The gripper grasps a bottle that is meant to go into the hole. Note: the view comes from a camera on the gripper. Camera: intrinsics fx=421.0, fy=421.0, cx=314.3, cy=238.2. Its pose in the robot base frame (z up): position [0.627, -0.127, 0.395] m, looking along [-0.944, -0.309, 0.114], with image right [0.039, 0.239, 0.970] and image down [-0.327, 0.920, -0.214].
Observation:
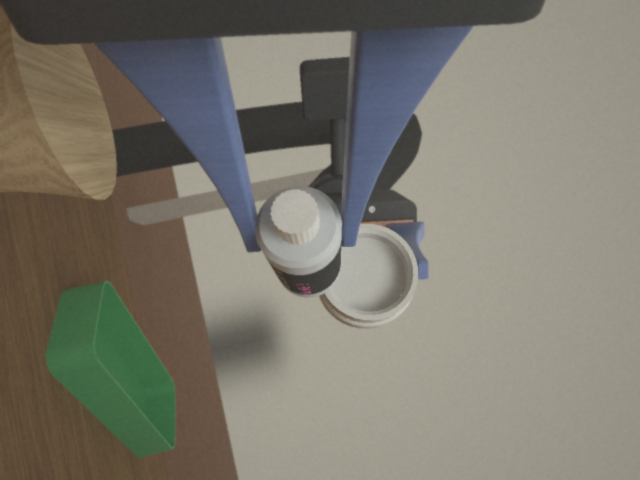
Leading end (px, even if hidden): (308, 266)
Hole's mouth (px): (368, 270)
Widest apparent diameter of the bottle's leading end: 55 px
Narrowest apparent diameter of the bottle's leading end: 53 px
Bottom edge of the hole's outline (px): (370, 310)
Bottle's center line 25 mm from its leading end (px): (305, 252)
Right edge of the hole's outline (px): (409, 270)
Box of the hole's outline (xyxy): [327, 232, 409, 310]
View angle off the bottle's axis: 15 deg
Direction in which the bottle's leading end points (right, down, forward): [0.05, 0.31, 0.95]
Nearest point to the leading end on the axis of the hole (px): (369, 268)
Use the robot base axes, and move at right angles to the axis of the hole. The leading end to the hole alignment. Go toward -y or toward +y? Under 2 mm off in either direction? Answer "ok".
+y
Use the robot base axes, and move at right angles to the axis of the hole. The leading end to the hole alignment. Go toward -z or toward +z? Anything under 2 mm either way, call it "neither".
+z
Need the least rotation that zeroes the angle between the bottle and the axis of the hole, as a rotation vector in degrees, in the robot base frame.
[0, -2, 0]
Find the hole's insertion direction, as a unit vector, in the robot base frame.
[-1.00, 0.00, 0.05]
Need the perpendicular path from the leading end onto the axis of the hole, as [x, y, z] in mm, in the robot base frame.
[1.5, 8.2, 28.3]
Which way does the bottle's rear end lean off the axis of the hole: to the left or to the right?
Left
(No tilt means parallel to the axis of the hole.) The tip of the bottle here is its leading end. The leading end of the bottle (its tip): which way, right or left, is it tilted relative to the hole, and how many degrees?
Right, 2°
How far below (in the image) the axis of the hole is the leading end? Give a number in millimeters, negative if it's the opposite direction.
-1.2
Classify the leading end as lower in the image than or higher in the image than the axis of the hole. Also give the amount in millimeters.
1.2 mm higher
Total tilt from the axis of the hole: 2 deg
